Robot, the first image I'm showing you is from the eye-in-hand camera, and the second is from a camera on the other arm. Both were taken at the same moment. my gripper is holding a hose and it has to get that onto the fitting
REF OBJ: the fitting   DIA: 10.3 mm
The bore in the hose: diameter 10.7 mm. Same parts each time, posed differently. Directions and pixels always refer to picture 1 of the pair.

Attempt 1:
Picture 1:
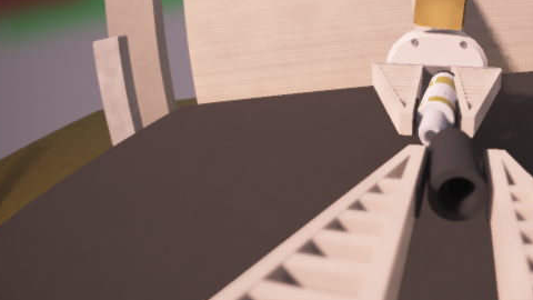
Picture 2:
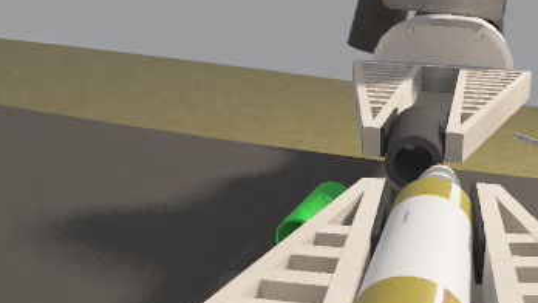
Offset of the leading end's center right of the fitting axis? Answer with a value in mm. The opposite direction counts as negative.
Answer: 8

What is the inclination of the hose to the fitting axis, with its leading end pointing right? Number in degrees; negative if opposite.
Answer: -5
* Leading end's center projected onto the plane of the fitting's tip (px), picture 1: (452,138)
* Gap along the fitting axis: 11 mm

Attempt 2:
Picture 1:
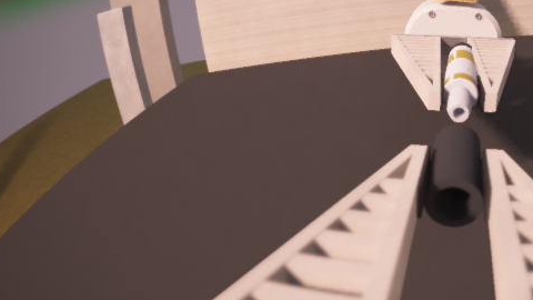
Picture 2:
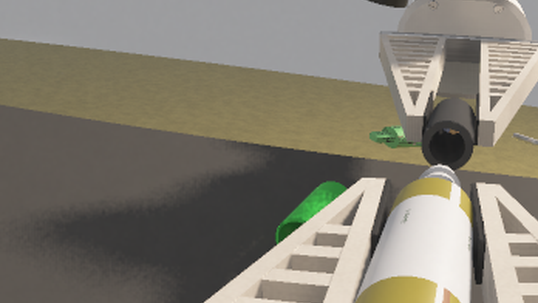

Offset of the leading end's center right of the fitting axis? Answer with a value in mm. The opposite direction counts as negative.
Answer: 0

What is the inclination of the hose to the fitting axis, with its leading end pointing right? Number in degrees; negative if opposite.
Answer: 0

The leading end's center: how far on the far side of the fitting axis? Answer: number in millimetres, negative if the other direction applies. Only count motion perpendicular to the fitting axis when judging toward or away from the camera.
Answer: 0
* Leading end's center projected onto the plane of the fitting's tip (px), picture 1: (459,113)
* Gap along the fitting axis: 29 mm
